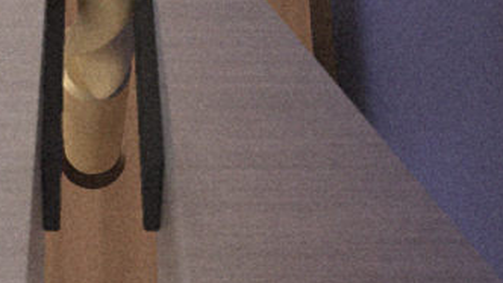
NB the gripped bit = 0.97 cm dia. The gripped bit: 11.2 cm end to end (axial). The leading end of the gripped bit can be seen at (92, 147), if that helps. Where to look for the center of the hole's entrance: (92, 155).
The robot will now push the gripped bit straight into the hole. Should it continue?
Yes. It's lined up and straight, so guide it straight in.

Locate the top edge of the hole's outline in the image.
(92, 122)

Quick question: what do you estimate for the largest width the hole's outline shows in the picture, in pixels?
68

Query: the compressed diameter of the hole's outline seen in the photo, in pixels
67

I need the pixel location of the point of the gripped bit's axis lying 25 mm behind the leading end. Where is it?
(93, 112)

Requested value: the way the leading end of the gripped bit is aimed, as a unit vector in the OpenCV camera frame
[0.00, 0.34, 0.94]

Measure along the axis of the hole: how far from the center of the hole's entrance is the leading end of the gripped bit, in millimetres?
Unclear when looking along the axis: about 4 to 26 mm. A look from the side would settle it.

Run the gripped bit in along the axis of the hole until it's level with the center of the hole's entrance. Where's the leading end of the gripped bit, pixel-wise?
(92, 159)

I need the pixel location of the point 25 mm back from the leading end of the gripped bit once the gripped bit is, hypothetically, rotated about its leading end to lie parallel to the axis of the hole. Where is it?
(93, 112)
